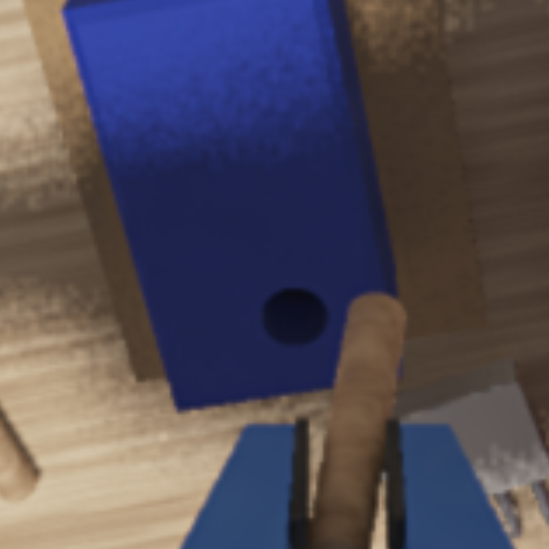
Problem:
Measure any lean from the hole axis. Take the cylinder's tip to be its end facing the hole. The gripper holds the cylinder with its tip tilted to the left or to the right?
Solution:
The tip is tilted to the right.
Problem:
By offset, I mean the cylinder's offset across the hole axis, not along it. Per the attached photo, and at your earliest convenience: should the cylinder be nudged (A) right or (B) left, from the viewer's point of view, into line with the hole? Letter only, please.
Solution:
B
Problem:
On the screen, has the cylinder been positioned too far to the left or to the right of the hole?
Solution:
It has been positioned too far to the right.
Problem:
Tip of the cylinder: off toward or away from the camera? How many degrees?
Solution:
Toward, 13°
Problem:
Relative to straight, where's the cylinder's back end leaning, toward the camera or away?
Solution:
It's leaning away from the camera.
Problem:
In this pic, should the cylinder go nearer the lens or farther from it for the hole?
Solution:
Farther
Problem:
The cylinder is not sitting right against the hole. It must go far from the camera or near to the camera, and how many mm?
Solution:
Far from the camera, by 6.4 mm.
